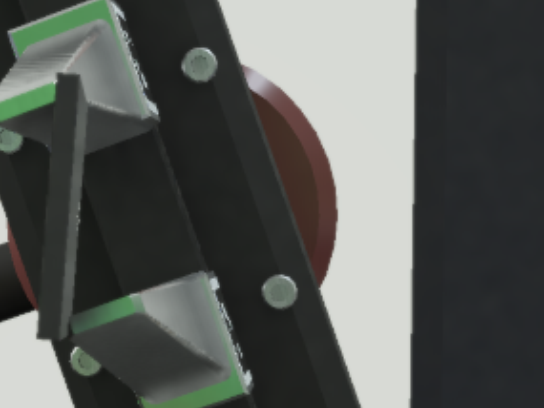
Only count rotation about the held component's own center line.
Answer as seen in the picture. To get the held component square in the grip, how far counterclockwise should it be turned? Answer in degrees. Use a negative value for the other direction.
24
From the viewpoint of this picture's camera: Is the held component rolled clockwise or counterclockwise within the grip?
clockwise
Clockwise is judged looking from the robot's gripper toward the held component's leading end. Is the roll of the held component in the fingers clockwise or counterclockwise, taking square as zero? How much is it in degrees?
counterclockwise, 24°
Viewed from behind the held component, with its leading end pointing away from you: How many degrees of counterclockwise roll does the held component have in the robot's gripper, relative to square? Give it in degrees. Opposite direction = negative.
24
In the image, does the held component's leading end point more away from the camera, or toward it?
toward
